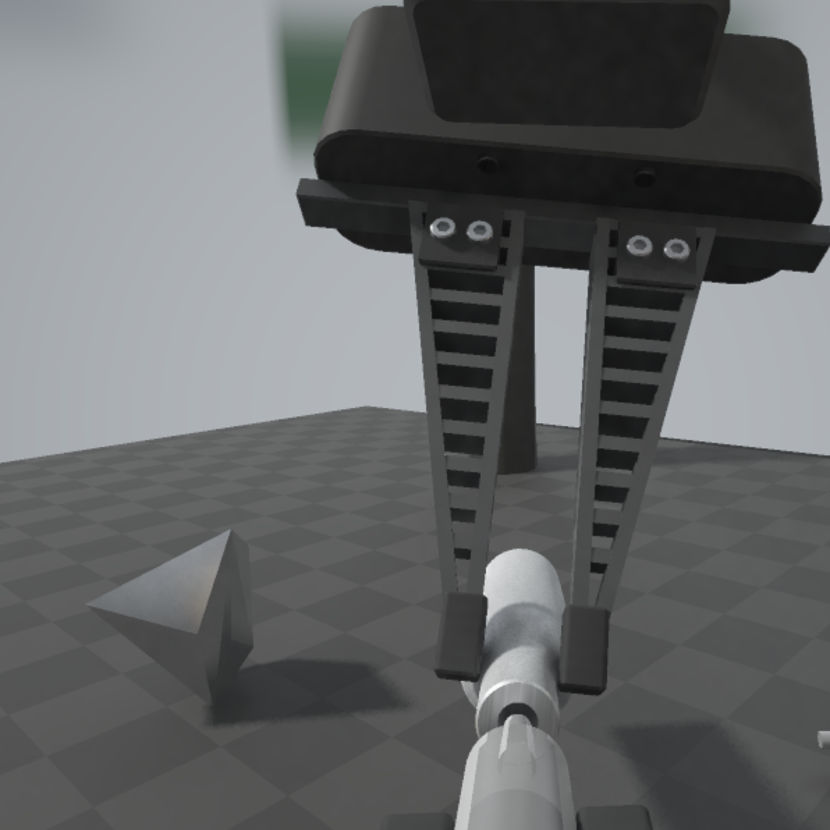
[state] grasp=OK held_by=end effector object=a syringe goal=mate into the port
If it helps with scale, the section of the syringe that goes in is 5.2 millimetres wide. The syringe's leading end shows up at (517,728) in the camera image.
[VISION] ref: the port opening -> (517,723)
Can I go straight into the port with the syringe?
Yes. It's lined up and straight, so guide it straight in.
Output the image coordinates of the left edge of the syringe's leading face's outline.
(503,727)
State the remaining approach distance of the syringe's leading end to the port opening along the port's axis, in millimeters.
2.1 mm
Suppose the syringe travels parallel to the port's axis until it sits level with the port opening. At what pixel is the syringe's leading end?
(517,723)
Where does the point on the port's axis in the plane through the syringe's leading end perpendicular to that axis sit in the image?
(517,728)
